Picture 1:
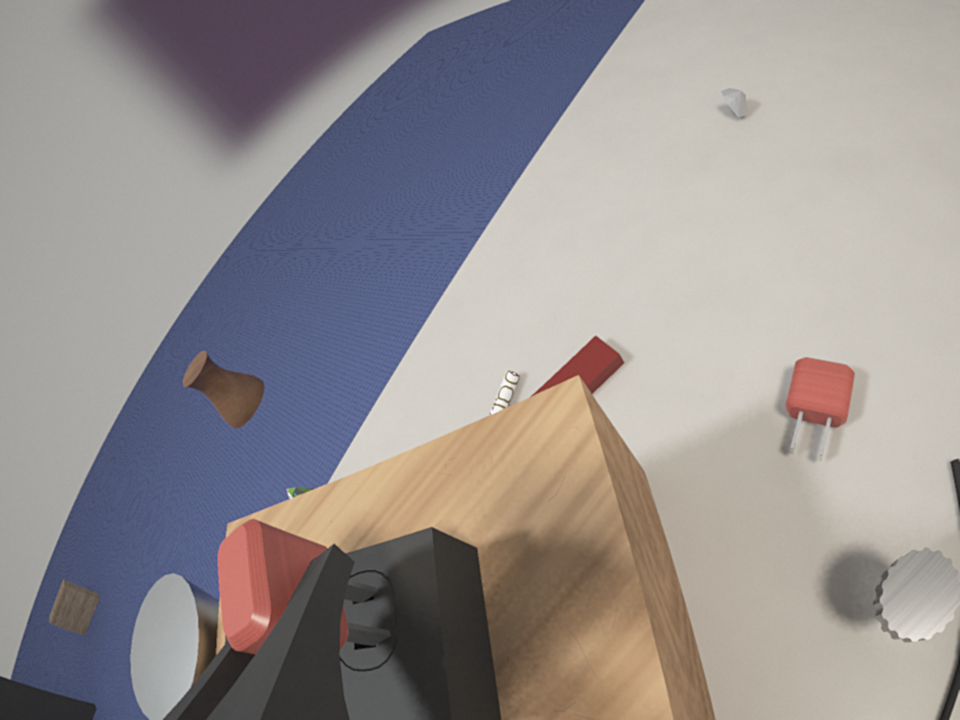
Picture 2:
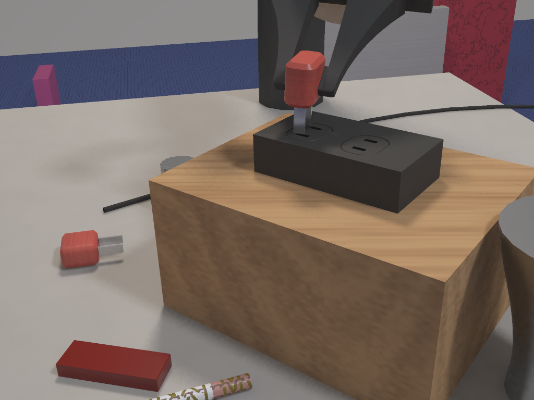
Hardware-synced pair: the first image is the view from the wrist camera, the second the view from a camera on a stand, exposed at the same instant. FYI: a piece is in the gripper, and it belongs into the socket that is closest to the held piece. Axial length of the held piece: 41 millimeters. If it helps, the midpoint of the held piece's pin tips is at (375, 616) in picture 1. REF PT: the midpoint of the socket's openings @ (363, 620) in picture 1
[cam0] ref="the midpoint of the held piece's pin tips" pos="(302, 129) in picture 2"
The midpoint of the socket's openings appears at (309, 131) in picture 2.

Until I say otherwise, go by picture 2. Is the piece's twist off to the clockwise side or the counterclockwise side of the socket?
counterclockwise

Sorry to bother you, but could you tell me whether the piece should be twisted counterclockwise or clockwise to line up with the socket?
Clockwise

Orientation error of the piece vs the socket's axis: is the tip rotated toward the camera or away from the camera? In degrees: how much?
Away, 2°

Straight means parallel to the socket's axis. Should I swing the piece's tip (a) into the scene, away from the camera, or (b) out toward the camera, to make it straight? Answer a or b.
b

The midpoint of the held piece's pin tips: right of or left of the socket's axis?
Left

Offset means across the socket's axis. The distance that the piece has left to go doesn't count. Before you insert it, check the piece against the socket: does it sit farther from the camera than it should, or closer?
Farther

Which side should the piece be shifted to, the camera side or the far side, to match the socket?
The camera side, 2.4 mm.

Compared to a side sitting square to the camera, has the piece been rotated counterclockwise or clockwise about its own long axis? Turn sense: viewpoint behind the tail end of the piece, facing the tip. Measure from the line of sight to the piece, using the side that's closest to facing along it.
Clockwise
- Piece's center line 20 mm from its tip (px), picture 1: (313, 602)
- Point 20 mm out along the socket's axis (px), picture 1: (305, 606)
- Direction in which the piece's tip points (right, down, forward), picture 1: [0.56, 0.50, 0.66]
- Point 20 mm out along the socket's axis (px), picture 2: (309, 97)
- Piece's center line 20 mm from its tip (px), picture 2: (304, 95)
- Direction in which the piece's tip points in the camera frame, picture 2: [-0.02, 0.87, 0.50]
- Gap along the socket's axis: 0.5 mm
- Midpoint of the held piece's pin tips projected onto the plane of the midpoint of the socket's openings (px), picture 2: (302, 130)
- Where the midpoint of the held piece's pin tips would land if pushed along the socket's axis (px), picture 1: (377, 616)
